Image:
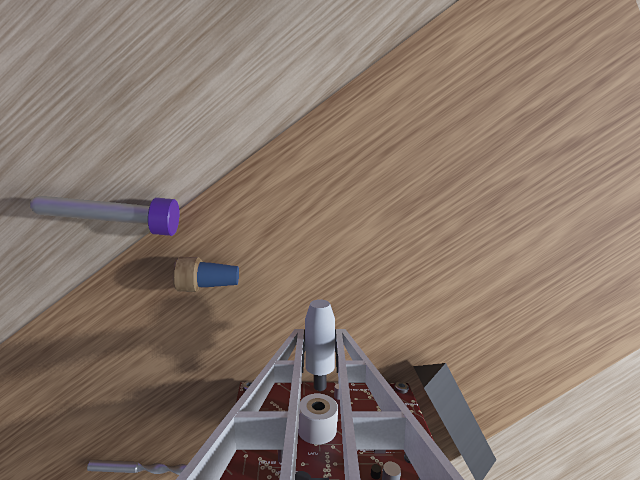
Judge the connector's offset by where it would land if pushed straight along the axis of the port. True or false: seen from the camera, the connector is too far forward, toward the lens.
False

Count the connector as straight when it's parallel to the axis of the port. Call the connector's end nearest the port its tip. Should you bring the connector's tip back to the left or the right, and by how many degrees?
The left, 3°

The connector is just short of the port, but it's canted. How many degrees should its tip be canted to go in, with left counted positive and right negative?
+3°
